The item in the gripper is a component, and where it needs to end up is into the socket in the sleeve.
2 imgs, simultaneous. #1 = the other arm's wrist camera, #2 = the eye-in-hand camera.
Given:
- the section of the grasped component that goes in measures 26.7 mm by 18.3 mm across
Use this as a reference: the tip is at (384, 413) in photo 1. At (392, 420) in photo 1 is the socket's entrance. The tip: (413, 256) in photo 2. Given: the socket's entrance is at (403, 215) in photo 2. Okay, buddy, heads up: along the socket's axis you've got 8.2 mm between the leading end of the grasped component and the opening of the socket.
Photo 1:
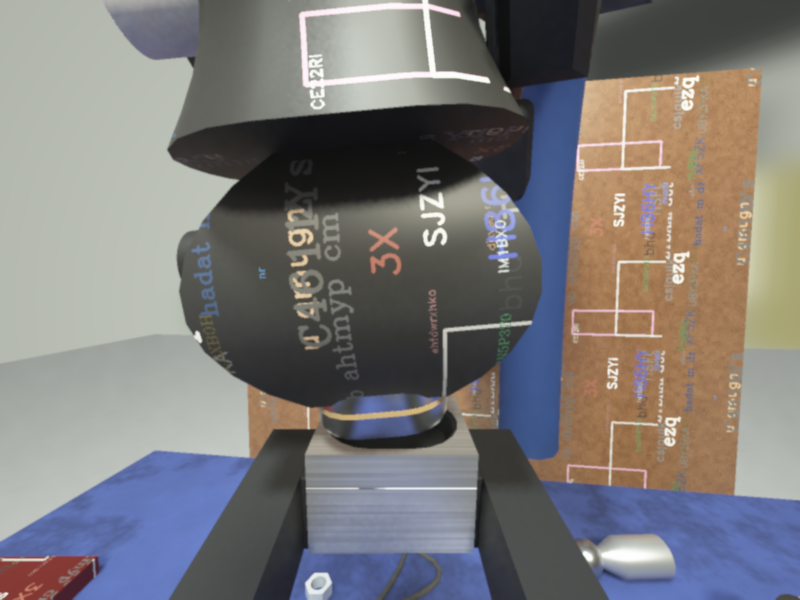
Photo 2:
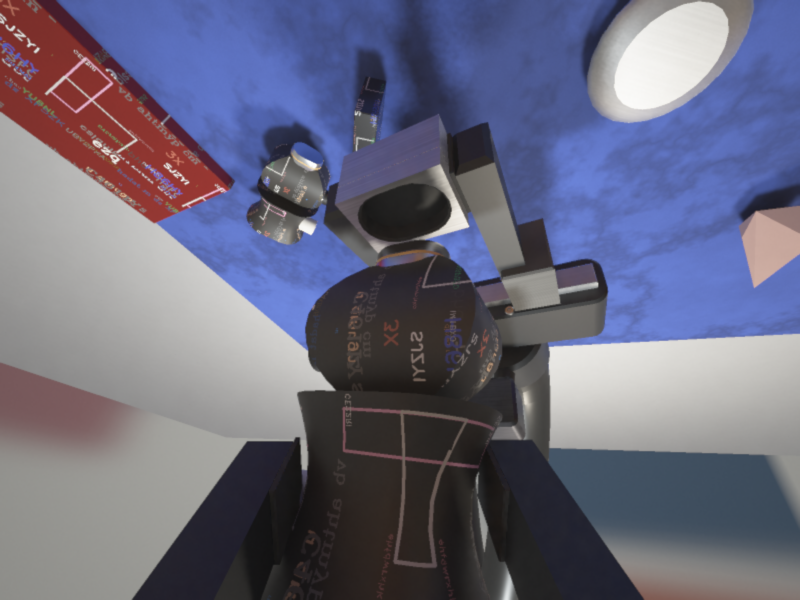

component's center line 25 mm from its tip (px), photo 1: (372, 298)
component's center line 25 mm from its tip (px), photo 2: (406, 321)
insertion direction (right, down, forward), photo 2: [0.04, -0.87, 0.49]
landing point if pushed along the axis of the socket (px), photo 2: (414, 238)
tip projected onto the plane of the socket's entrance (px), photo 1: (384, 448)

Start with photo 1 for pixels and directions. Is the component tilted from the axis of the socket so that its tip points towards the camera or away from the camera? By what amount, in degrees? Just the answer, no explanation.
2° away

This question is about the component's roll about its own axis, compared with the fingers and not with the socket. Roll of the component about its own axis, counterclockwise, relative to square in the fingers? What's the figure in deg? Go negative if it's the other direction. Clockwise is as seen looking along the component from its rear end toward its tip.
28

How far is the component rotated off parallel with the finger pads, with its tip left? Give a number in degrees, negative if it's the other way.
-7

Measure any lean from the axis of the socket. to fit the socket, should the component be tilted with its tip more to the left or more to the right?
left

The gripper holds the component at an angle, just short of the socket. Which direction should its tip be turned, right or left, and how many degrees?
Left, 6 degrees

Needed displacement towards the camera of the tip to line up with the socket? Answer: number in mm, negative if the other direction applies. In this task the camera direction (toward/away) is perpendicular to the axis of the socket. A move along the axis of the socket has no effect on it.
-12

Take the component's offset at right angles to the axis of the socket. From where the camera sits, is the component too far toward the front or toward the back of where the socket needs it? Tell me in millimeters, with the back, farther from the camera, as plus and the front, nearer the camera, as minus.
-12 mm

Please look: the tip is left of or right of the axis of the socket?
left

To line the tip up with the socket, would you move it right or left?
right

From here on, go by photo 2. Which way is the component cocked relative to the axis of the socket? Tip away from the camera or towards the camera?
towards

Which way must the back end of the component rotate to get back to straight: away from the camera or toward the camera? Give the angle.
Toward the camera, 4°
